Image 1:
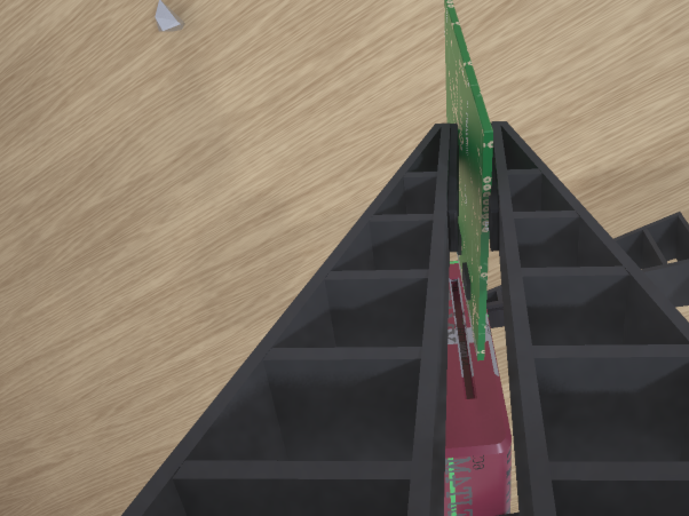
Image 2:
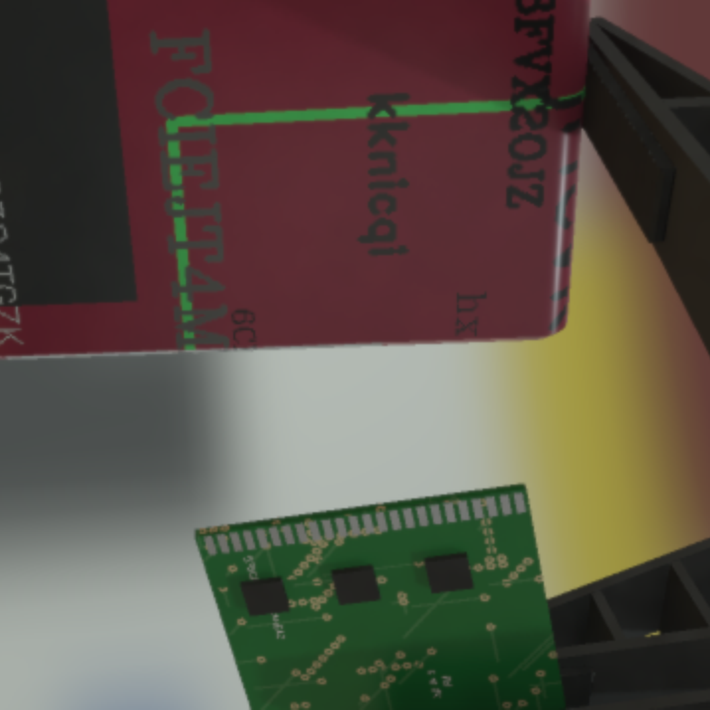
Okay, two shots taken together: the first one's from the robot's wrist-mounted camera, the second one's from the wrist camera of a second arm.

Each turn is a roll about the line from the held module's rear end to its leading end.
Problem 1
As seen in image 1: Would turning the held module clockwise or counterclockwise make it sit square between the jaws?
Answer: Clockwise
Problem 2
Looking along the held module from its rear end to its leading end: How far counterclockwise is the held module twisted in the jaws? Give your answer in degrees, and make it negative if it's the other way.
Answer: 8
